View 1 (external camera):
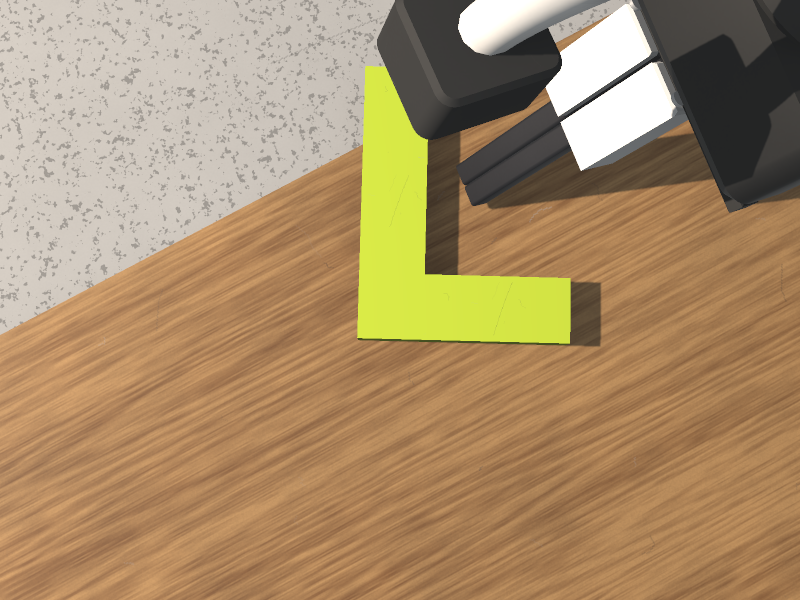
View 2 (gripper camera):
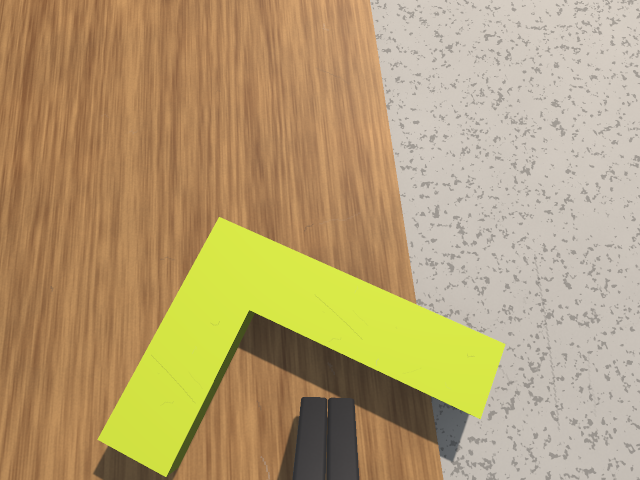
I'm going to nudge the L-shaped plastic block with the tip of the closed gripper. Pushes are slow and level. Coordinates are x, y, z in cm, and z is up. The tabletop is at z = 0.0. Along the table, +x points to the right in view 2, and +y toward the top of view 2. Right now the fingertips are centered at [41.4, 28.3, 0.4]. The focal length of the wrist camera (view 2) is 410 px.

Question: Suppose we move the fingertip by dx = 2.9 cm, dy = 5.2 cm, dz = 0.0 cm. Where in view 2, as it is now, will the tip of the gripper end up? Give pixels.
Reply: [401, 261]

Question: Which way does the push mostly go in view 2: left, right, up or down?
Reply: up

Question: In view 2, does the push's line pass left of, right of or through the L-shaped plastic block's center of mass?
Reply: Right of it

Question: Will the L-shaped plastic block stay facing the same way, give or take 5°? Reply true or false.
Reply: false
